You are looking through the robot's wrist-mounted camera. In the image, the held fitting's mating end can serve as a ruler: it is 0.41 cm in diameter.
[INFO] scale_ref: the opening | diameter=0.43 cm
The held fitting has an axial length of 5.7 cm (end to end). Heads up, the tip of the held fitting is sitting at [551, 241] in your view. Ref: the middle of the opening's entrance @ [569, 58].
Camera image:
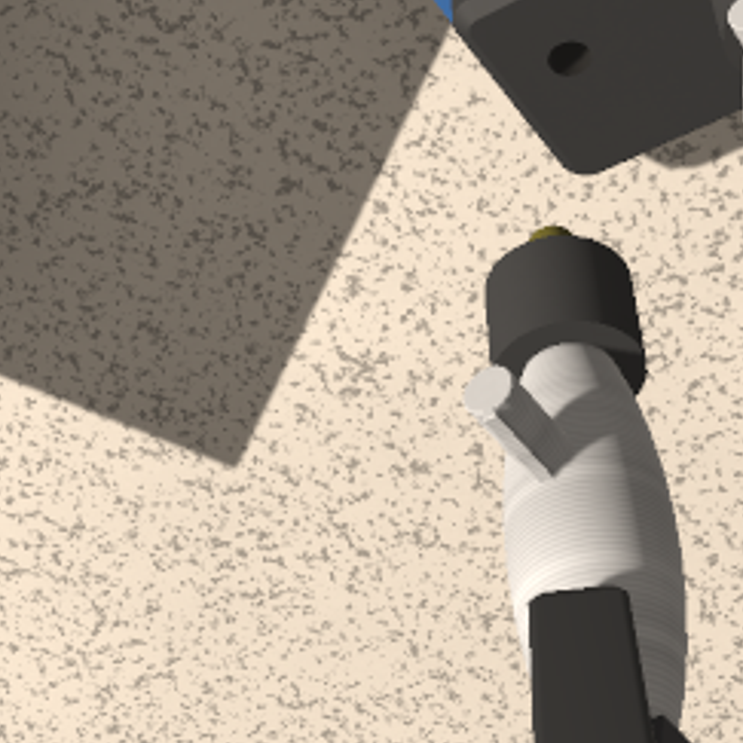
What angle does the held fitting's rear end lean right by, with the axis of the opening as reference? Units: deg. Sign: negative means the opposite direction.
0
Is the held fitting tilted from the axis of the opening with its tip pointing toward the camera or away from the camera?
Away
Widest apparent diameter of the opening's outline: 45 px
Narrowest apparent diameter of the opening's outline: 34 px
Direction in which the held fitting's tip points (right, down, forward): [-0.04, -0.65, 0.76]
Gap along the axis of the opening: 24.1 mm
